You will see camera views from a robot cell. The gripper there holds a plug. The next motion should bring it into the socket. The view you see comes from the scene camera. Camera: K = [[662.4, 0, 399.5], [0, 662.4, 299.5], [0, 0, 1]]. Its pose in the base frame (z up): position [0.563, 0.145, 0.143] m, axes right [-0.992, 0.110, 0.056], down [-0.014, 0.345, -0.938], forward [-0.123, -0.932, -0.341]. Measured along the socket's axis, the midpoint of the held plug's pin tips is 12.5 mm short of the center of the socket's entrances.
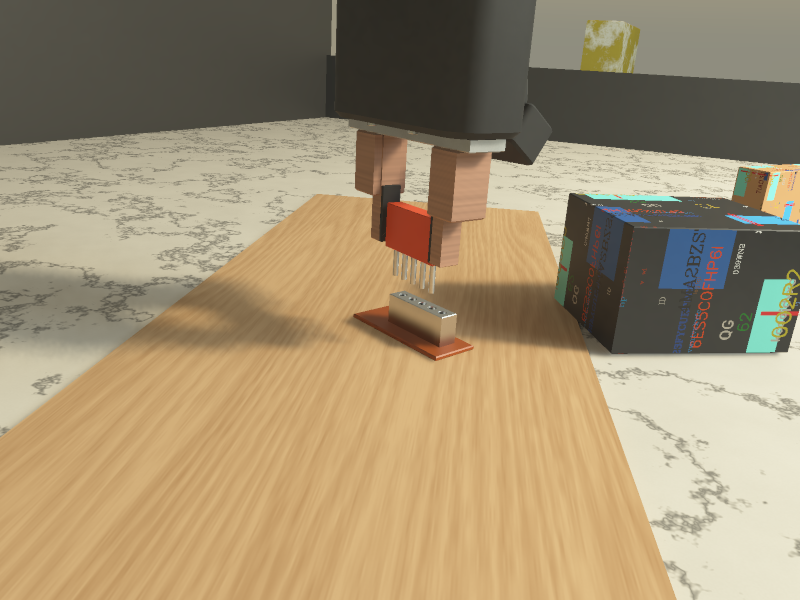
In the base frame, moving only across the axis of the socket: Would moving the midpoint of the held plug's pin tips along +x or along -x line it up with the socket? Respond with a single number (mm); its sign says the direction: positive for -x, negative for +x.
7
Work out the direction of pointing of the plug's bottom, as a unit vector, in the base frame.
[0.00, 0.00, -1.00]
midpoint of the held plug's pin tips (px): (412, 283)
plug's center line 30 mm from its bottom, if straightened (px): (416, 228)
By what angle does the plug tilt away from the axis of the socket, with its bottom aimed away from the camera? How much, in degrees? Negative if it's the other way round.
0
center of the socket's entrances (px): (422, 303)
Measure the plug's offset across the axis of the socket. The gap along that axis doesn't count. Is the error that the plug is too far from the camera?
No
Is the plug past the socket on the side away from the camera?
No
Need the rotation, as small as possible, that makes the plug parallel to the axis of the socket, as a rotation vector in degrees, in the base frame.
[0, 0, 0]
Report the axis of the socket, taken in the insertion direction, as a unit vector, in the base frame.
[0.00, 0.00, -1.00]
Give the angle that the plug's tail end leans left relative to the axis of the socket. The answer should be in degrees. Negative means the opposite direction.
0
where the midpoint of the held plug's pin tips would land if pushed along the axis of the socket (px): (411, 305)
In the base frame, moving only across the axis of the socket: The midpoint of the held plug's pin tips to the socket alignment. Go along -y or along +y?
-y
